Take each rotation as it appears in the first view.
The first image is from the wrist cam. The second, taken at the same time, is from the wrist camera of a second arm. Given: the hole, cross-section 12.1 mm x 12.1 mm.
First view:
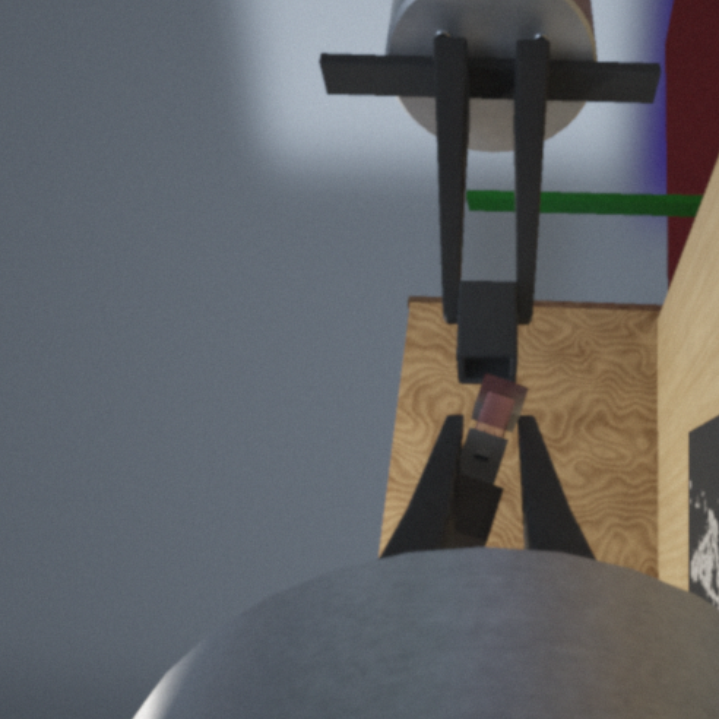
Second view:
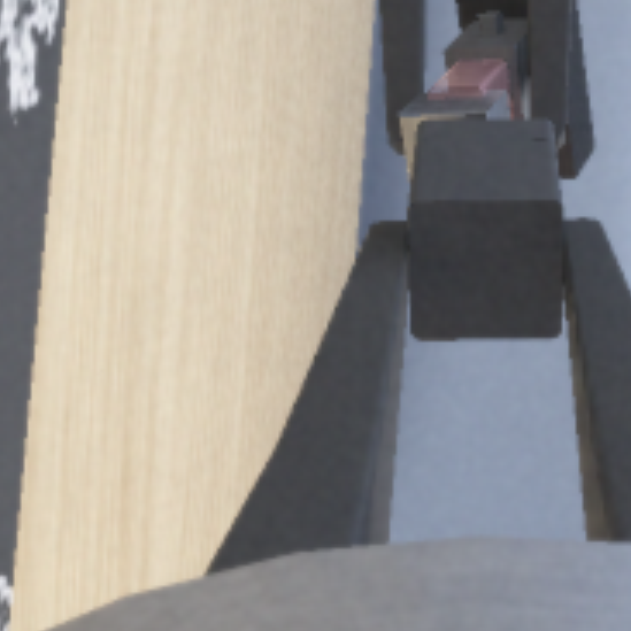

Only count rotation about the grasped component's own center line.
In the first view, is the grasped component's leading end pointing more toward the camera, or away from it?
Away
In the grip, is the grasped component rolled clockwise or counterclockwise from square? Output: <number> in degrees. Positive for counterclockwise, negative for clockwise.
-7
